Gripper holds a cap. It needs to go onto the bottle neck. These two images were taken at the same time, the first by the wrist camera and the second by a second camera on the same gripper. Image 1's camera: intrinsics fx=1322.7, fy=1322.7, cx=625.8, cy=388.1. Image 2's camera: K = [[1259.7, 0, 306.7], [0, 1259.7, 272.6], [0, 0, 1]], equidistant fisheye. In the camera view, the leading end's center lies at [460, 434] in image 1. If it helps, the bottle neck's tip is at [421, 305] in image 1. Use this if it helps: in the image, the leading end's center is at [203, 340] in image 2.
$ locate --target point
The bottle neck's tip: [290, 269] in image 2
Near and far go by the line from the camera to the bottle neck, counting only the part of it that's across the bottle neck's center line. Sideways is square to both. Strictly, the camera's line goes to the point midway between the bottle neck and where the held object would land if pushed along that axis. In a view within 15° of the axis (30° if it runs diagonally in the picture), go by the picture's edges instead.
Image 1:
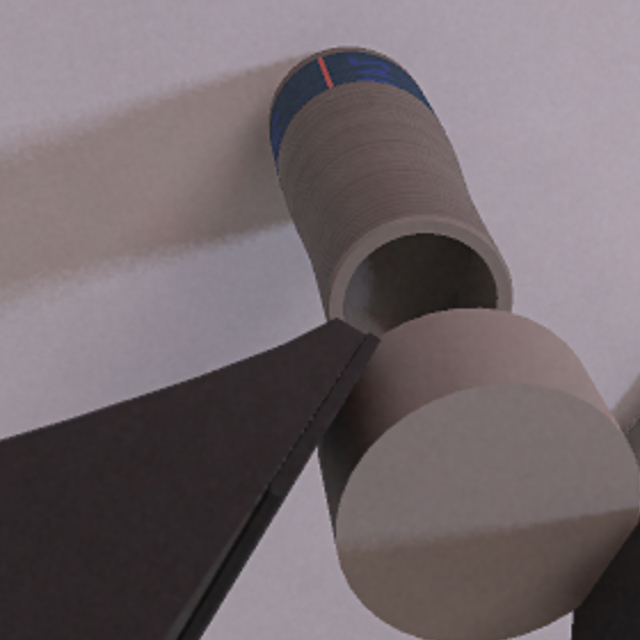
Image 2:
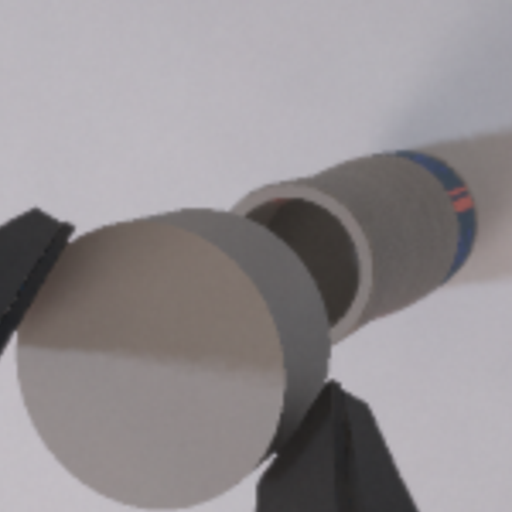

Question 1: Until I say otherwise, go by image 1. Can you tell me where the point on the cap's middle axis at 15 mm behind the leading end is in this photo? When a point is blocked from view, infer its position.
[488, 506]
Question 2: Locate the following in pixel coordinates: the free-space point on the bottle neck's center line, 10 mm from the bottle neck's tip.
[434, 336]
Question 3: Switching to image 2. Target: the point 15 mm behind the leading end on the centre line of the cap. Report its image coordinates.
[153, 364]
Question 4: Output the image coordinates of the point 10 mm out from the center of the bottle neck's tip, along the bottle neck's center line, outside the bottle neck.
[269, 278]
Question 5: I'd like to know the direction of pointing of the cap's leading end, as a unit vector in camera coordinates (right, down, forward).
[0.29, -0.13, 0.95]
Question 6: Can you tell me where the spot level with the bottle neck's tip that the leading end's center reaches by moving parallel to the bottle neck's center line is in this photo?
[304, 291]
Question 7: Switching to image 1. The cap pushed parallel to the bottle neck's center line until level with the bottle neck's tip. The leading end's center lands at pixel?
[403, 286]
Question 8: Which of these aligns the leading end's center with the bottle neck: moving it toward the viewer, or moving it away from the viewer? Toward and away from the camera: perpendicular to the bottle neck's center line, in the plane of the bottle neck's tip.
Away
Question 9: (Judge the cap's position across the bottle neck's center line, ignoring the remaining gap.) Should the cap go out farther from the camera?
Yes
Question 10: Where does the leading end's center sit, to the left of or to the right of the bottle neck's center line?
Left
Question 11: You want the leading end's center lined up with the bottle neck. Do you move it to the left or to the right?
Right
